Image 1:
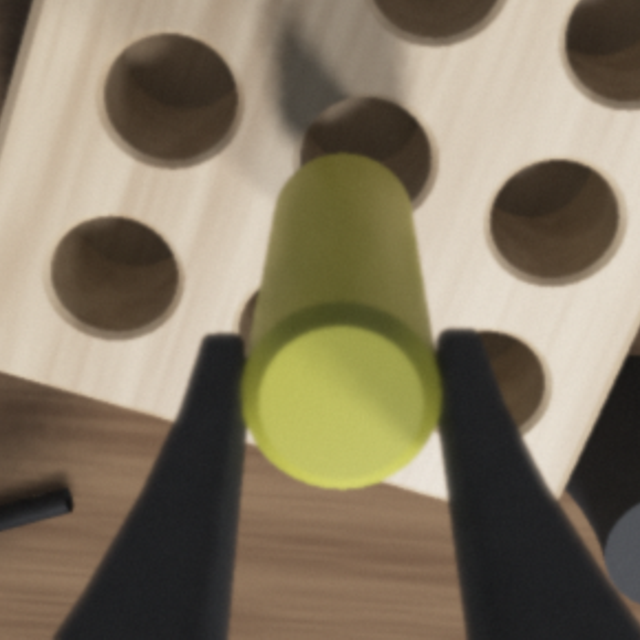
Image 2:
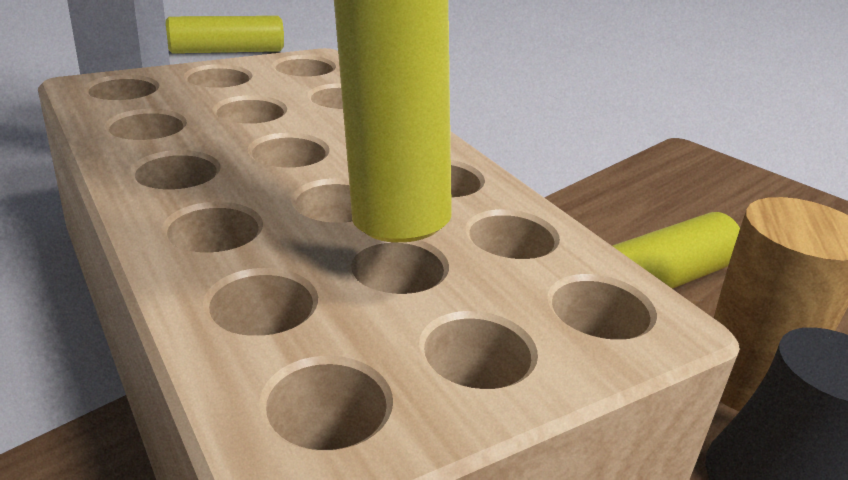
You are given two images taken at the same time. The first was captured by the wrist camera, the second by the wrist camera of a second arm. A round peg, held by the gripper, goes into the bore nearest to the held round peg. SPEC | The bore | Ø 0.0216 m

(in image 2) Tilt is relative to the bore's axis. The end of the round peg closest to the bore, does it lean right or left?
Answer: It leans right.
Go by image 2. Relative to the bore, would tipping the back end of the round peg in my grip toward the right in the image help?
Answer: Yes
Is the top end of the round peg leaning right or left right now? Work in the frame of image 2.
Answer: Left
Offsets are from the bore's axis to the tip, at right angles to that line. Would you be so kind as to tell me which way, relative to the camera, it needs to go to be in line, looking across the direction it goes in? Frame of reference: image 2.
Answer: Away from the camera
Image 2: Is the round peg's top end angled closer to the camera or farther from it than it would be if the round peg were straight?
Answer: It's angled farther from the camera.
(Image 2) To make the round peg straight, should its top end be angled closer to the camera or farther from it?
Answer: It should be angled closer to the camera.
